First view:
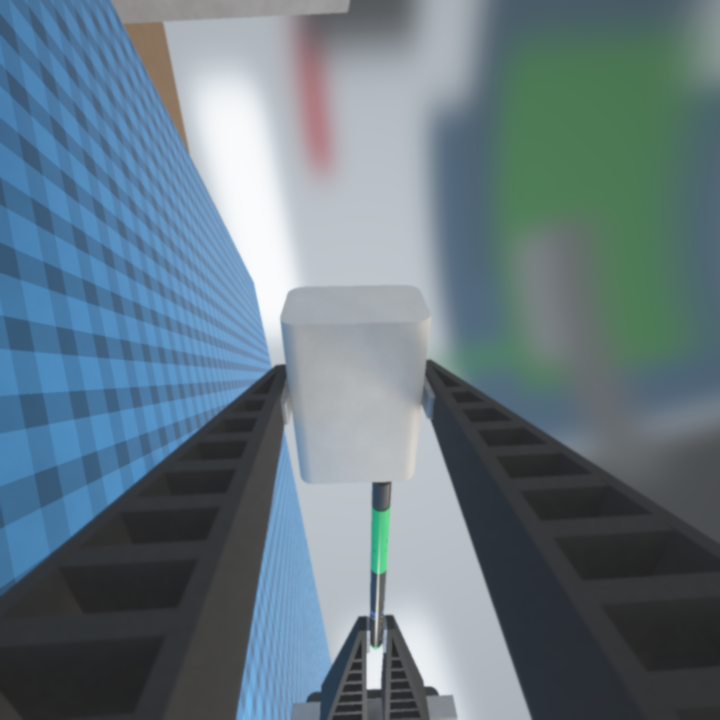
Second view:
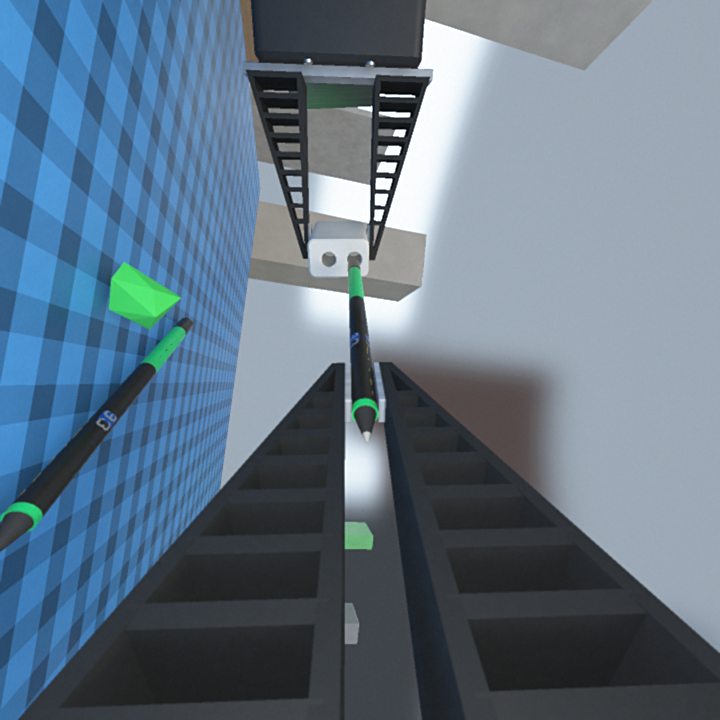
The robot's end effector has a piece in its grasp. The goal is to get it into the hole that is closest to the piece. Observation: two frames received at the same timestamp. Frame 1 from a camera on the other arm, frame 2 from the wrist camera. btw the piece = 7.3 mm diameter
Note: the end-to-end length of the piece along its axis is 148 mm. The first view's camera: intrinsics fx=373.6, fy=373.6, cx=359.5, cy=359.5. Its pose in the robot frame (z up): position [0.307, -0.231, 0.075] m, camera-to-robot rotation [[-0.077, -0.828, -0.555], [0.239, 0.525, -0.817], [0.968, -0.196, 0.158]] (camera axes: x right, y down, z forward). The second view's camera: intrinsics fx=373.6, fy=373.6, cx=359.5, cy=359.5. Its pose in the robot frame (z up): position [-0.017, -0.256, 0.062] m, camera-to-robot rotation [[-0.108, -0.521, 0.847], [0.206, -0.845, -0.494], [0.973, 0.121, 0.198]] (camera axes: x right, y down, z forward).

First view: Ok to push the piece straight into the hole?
Yes. It's lined up and straight, so push it straight in.
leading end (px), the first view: x=382, y=476
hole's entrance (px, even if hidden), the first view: x=384, y=454
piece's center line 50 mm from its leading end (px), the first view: x=379, y=554
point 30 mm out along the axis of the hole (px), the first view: x=382, y=509
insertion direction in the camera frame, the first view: [0.00, -0.84, -0.54]
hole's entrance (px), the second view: x=354, y=259
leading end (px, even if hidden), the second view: x=353, y=264
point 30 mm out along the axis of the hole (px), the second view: x=355, y=275
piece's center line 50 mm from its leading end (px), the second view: x=356, y=295
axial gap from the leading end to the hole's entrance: 10.8 mm
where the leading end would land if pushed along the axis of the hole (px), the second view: x=353, y=259
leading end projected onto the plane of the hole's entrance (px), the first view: x=382, y=455
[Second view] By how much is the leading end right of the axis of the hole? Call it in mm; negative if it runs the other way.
-0.6
